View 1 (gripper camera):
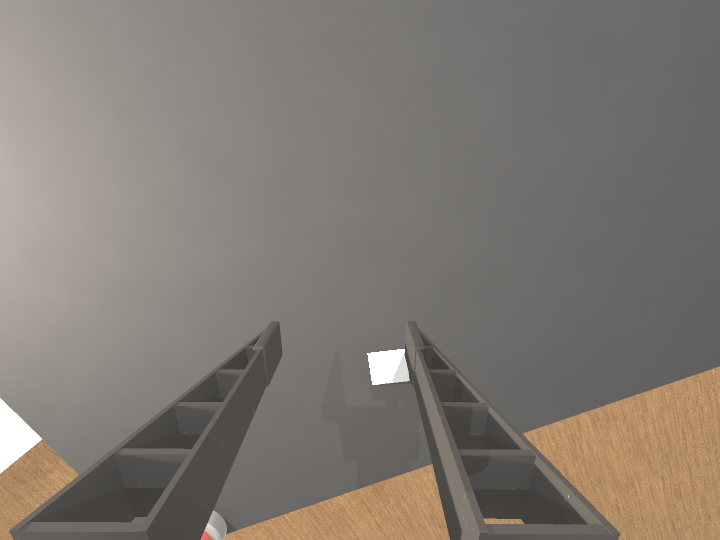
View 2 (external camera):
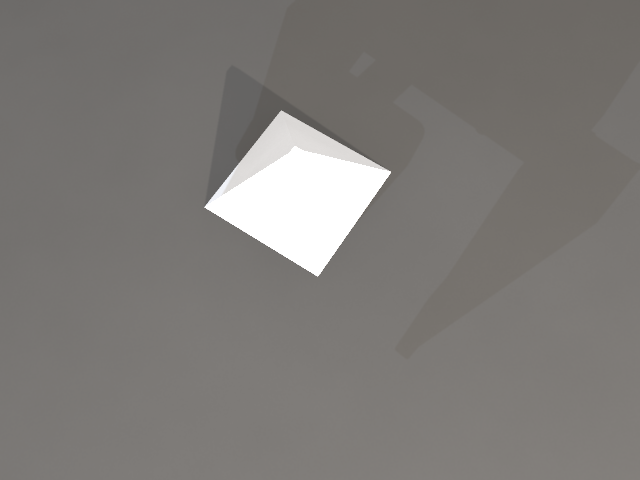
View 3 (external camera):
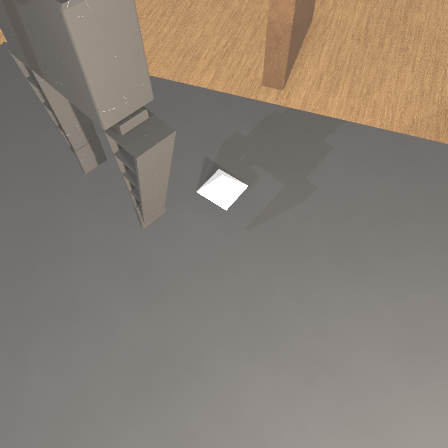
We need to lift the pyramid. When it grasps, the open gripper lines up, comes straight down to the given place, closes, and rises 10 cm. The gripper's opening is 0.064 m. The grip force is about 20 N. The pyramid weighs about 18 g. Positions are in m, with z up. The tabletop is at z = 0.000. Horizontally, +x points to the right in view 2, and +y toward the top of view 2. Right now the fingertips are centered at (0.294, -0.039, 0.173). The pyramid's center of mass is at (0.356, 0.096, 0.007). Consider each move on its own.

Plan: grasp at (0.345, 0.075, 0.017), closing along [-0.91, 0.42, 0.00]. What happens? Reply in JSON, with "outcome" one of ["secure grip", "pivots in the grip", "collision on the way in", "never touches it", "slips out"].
{"outcome": "never touches it"}

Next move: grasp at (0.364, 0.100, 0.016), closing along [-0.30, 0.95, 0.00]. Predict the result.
It slips out of the fingers as they lift.

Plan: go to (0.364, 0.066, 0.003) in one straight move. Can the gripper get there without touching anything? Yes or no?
No
